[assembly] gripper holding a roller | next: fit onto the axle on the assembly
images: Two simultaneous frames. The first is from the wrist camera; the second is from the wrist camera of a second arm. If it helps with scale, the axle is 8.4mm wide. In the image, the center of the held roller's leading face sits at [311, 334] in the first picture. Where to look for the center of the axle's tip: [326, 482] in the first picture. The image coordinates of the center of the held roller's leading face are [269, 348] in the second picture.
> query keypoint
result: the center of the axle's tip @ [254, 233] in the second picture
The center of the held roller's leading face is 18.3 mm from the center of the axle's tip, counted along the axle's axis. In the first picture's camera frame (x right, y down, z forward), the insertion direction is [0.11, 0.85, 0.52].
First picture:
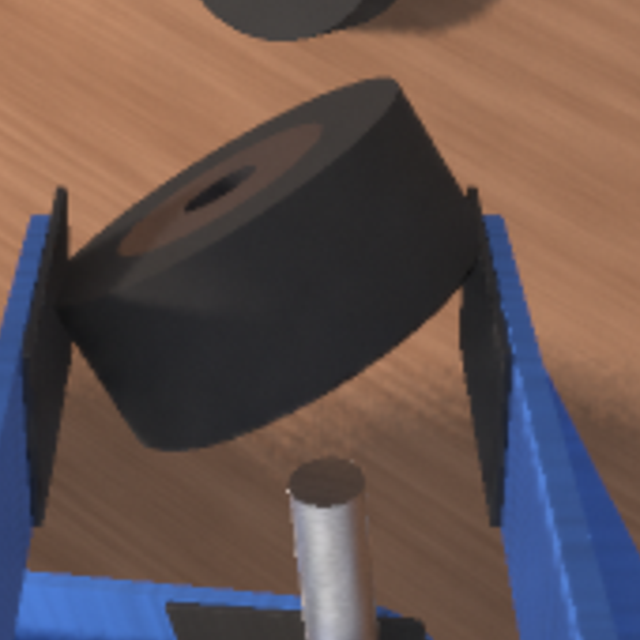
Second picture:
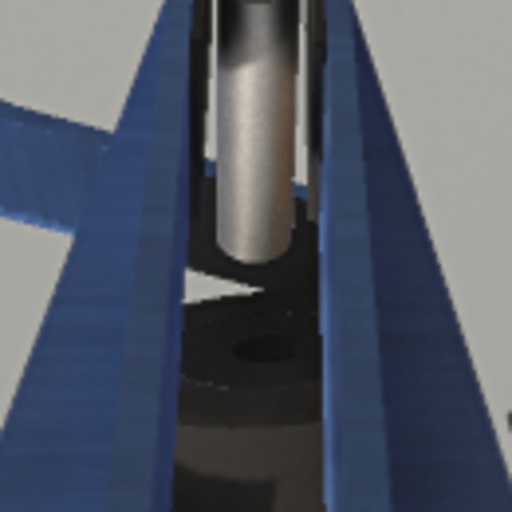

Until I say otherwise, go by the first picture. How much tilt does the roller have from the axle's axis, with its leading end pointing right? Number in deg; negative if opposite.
+25
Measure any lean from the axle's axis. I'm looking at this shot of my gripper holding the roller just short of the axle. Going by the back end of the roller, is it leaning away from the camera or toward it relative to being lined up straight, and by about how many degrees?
Away from the camera, 18°
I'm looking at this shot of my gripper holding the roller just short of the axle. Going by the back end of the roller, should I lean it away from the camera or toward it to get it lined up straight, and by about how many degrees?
Toward the camera, 18°
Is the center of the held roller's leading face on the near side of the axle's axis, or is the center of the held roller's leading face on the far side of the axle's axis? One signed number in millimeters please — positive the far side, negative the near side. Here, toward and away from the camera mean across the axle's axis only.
+2.2
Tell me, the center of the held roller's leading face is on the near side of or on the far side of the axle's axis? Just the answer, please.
far side
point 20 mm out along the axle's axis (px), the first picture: [311, 333]
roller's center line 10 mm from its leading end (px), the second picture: [274, 431]
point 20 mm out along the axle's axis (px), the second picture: [251, 351]
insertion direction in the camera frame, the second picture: [0.02, -0.78, -0.62]
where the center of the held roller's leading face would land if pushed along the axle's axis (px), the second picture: [272, 240]
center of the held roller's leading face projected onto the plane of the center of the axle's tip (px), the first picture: [325, 469]
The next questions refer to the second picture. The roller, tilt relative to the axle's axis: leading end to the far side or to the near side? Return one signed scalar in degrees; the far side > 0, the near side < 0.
+30
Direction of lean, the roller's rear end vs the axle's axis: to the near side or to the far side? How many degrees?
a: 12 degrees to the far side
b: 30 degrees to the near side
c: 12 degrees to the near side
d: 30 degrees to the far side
b
